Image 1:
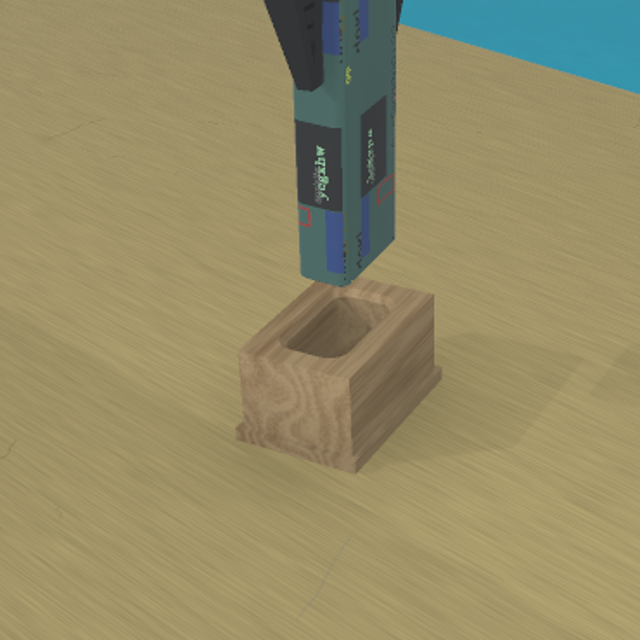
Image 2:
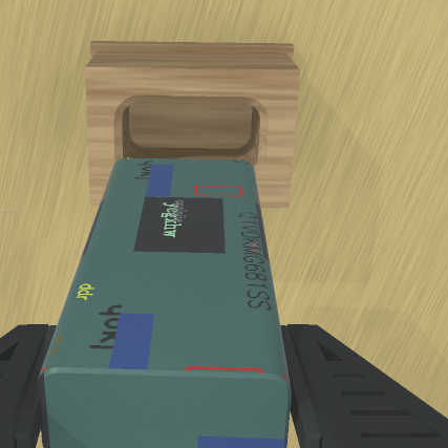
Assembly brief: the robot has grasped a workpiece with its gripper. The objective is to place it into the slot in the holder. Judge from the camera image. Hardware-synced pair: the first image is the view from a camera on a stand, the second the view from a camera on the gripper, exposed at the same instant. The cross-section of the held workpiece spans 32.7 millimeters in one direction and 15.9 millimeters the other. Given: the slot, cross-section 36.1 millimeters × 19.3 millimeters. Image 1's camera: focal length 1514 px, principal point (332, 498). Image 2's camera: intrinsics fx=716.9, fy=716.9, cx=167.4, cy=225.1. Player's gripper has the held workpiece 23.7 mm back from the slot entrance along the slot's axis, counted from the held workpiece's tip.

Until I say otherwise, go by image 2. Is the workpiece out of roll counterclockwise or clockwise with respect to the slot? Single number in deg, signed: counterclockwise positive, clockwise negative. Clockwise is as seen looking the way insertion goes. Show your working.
Across its leading end, its midline runs from (115, 189) to (251, 191)
Matched to the slot, that would run from (115, 188) to (251, 192)
So it's rolled about 1° counterclockwise
Answer: 1

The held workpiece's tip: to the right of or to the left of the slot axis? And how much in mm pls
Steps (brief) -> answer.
Leading end at (183, 190), slot at (190, 140)
Gap along the axis ≈ 23.7 mm
Pushed straight in, it lands at (183, 160)
Its miss has a component of 7.2 px left
Scale that way ≈ 3.81 px/mm
Offset = 7.2 / 3.81 = 1.9 mm
Answer: 1.9 mm left

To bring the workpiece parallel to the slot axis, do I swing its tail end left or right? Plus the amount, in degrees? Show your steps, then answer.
Leading end at (183, 190)
50 mm back along its center line: (173, 299)
If it were straight, that would be at (181, 290)
The difference has a component of 8.2 px left
At about 5.9 px/mm, that's 8.2 / 5.9 = 1.4 mm
Its tail end leans asin(1.4 / 50) = 2° that way, so its leading end points right
Answer: 2 deg right

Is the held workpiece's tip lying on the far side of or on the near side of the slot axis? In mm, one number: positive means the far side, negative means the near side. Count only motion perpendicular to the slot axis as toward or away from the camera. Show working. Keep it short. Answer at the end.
Image 2: leading end at (183, 190), slot at (190, 140)
Image 1: leading end at (348, 256), slot at (338, 321)
Let g be the gap along the axis, d the offset away from image 2's camera, and s the offset to the right in image 2
s ≈ -1.9 mm
In image 2 it looks 11.6 mm out along the axis: 0.27 g + 0.96 d + 0.02 s = 11.6
In image 1 it looks 18.4 mm out along the axis: 0.87 g - 0.24 d + 0.44 s = 18.4
Solving: g = 23.6 mm, d = 5.5 mm
Answer: 5.5

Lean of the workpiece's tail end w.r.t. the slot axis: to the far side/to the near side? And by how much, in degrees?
2 deg to the far side

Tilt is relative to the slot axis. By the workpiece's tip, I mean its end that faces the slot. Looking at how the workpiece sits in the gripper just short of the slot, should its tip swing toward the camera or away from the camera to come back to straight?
Its tip should swing 2° away from the camera.
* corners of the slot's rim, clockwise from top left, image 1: (279, 342), (339, 288), (394, 301), (336, 357)
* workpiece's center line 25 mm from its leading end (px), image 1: (347, 177)
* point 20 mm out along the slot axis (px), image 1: (335, 261)
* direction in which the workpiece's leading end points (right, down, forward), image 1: [0.02, 0.78, 0.63]
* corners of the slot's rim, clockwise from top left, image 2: (121, 102), (262, 104), (257, 176), (122, 174)
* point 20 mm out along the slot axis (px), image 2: (191, 163)
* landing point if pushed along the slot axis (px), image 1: (351, 328)

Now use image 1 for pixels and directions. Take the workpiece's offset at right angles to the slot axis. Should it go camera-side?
No.

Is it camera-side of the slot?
Yes.
